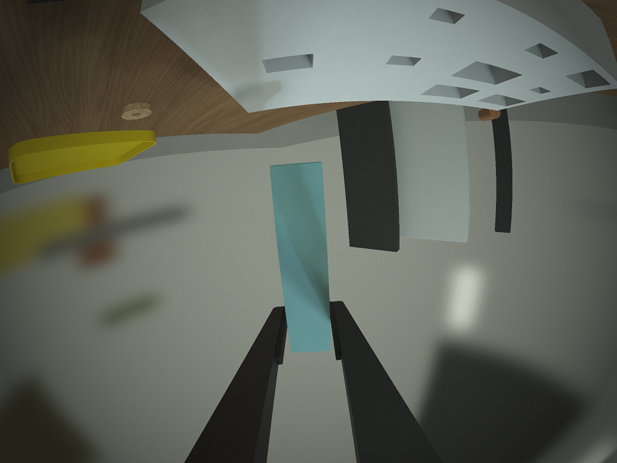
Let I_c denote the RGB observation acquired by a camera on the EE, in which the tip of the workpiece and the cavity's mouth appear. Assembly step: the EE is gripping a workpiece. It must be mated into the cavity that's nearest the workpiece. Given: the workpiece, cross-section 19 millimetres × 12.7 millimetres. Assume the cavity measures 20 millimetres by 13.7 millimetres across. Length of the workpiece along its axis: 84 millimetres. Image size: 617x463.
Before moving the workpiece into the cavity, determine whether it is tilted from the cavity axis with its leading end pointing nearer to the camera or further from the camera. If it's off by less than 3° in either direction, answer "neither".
neither

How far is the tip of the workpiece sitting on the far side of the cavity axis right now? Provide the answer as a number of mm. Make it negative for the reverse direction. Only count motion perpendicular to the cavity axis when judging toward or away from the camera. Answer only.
-1

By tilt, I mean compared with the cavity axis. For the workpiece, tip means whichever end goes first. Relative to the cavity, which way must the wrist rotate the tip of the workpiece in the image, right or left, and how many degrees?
Left, 2 degrees

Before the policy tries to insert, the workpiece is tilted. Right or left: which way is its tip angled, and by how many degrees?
Right, 2 degrees

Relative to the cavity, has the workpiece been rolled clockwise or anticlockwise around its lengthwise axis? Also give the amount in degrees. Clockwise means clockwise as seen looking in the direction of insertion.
Anticlockwise, 1°
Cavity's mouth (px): [288, 63]
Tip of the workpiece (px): [296, 163]
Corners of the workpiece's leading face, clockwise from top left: [271, 165], [320, 161], [319, 162], [275, 166]
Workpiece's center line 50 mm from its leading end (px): [305, 283]
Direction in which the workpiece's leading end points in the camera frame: [-0.07, -0.97, -0.24]
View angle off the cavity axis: 64°
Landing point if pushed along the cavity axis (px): [284, 62]
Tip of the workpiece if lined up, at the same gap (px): [300, 163]
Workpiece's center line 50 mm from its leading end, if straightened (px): [310, 282]
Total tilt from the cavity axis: 2°
